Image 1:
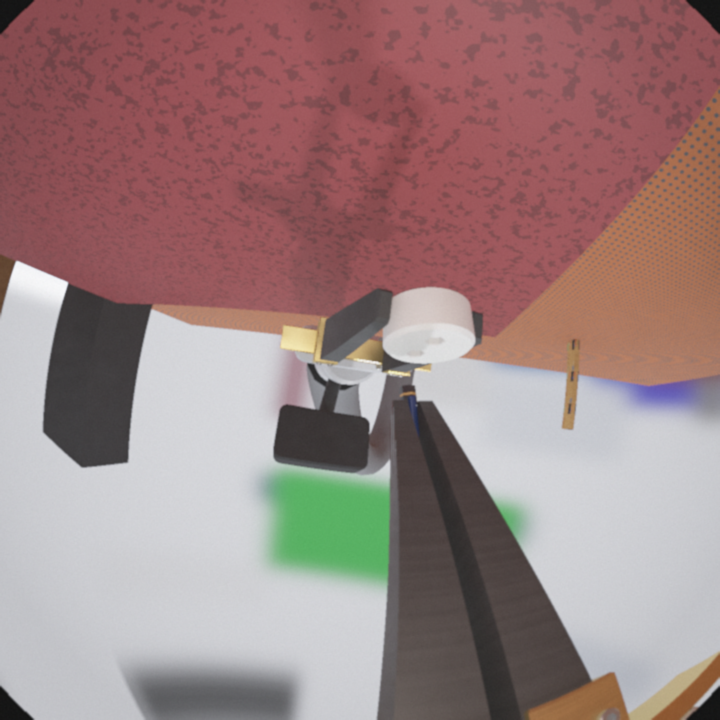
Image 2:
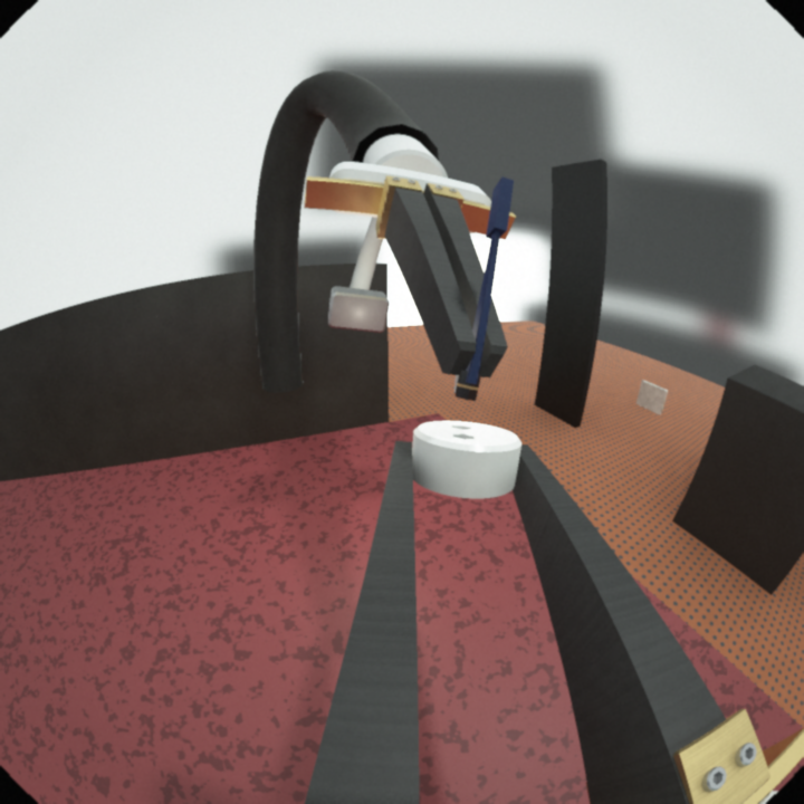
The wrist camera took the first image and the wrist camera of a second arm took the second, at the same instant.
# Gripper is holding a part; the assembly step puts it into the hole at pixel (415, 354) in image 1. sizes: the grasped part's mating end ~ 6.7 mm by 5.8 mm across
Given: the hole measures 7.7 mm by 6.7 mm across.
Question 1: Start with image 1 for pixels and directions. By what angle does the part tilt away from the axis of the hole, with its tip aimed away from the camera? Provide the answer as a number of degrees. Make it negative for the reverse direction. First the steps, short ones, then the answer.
Tip at (407, 386)
10 mm back along its center line: (410, 410)
If it were straight, that would be at (407, 410)
The difference has a component of 0.3 px farther from the camera
At about 0.49 px/mm, that's 0.3 / 0.49 = 0.6 mm
Its tail end leans asin(0.6 / 10) = 3° that way, so its tip points closer to the camera
=> -3
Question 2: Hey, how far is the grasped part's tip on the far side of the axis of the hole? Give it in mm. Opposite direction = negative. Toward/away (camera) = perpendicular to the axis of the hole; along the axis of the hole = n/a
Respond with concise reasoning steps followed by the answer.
Image 1: tip at (407, 386), hole at (415, 354)
Image 2: tip at (465, 398), hole at (464, 436)
Let g be the gap along the axis, d the offset away from image 1's camera, and s the offset to the right in image 1
s ≈ -3.8 mm
In image 1 it looks 12.9 mm out along the axis: 0.93 g + 0.37 d + 0.01 s = 12.9
In image 2 it looks -0.9 mm across the axis (right is positive): 0.59 d + 0.81 s = -0.9
Solving: g = 12.4 mm, d = 3.7 mm
=> 3.7
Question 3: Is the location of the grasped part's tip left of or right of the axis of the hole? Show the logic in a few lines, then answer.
Tip at (407, 386), hole at (415, 354)
Gap along the axis ≈ 12.5 mm
Pushed straight in, it lands at (406, 357)
Its miss has a component of 9.2 px left
Scale that way ≈ 2.43 px/mm
Offset = 9.2 / 2.43 = 3.8 mm
=> Left
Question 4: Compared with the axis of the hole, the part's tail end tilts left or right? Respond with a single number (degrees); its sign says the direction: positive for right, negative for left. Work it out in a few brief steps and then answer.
Tip at (407, 386)
10 mm back along its center line: (410, 410)
If it were straight, that would be at (407, 410)
The difference has a component of 2.6 px right
At about 2.52 px/mm, that's 2.6 / 2.52 = 1.0 mm
Its tail end leans asin(1.0 / 10) = 6° that way, so its tip points left
=> 6
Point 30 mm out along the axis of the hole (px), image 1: (417, 428)
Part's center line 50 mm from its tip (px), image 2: (495, 235)
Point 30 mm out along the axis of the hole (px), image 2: (473, 339)
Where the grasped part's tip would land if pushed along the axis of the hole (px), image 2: (460, 439)
